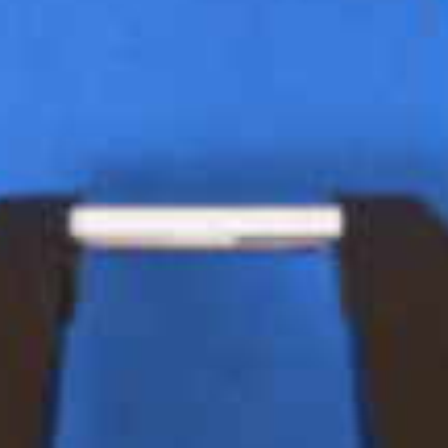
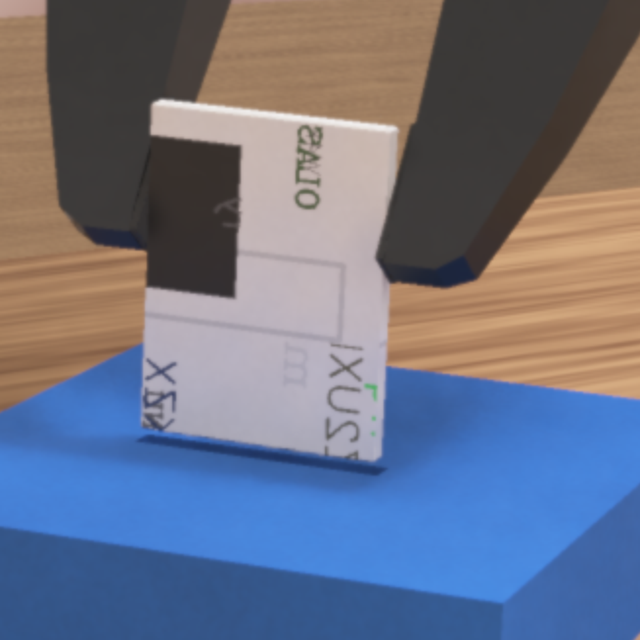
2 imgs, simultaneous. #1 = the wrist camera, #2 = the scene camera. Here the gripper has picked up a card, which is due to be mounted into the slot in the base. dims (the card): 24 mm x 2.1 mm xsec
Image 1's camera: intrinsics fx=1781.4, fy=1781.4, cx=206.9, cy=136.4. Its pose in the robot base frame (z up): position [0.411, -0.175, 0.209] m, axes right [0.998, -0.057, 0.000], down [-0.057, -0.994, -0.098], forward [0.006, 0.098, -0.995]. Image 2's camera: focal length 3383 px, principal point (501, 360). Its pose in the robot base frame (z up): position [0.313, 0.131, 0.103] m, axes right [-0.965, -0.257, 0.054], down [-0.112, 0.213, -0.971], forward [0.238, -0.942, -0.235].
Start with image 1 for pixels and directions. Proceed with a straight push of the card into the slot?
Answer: Yes. It's lined up and straight, so push it straight in.
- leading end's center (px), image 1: (208, 238)
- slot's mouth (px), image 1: (207, 238)
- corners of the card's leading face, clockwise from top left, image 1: (96, 228), (319, 228), (319, 247), (96, 247)
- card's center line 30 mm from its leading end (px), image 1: (206, 223)
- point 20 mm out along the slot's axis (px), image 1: (207, 229)
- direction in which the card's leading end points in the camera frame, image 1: [0.00, 0.10, 0.99]
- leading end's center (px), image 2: (260, 443)
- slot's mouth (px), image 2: (260, 454)
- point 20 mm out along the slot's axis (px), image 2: (268, 251)
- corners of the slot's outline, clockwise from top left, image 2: (134, 441), (147, 434), (388, 468), (377, 476)
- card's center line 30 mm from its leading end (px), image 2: (273, 135)
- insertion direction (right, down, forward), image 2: [-0.05, 0.97, 0.23]
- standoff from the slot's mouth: 1 mm
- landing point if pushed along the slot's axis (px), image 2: (259, 454)
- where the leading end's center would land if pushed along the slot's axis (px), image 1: (208, 238)
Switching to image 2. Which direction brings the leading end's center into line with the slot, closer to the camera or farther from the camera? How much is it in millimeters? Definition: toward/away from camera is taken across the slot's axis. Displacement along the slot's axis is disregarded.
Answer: 0 mm
